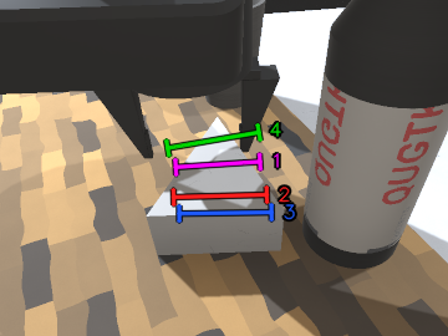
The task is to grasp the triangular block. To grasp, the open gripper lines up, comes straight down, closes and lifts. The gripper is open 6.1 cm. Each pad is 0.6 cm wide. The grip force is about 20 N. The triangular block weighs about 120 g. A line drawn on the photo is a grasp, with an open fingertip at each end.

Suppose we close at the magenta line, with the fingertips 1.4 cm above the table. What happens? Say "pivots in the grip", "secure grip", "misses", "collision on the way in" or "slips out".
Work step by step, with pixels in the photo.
Open fingertips: (175, 167) and (259, 161)
Way in: clear.
The fingers overlap it by 2.1 cm from their tips.
Width at the pads: 2.4 cm
Once gripped, the pads press on it about 20° from head-on.
Weight: about 120 g
Center of mass: (217, 195), 3.6 cm horizontally from the middle of where it's gripped
The pads can hold that.
Answer: secure grip
